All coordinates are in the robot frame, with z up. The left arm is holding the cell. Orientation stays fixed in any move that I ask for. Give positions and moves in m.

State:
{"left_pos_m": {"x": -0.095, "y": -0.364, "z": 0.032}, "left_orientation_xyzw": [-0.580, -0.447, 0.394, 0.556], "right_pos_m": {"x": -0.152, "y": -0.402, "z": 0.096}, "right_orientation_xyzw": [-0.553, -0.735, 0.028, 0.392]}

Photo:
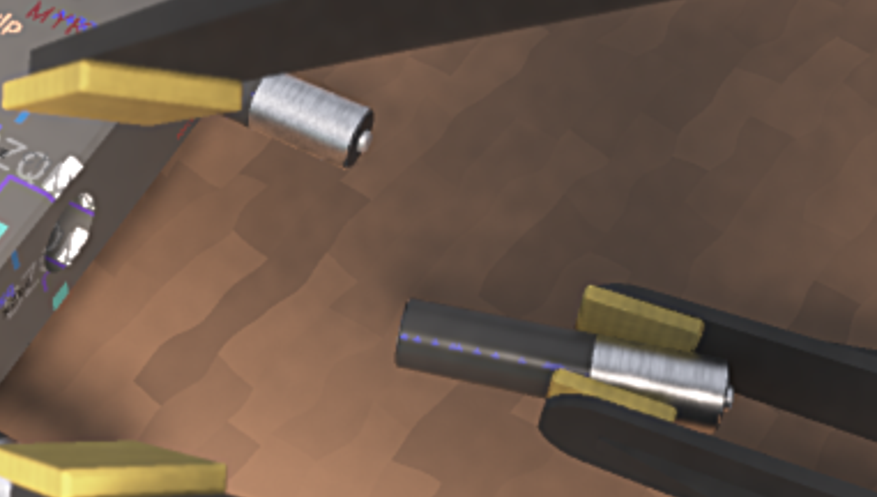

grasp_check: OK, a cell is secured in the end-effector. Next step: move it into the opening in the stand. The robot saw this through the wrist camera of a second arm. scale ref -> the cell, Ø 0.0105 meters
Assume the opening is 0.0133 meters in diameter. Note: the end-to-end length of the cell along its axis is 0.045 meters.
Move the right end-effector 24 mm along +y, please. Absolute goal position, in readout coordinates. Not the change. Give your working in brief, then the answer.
Now at {"x": -0.152, "y": -0.402, "z": 0.096}
Move by {"x": 0.000, "y": 0.024, "z": 0.000}
x: -0.152 + 0.000 = -0.152
y: -0.402 + 0.024 = -0.378
z: 0.096 + 0.000 = 0.096
=> {"x": -0.152, "y": -0.378, "z": 0.096}
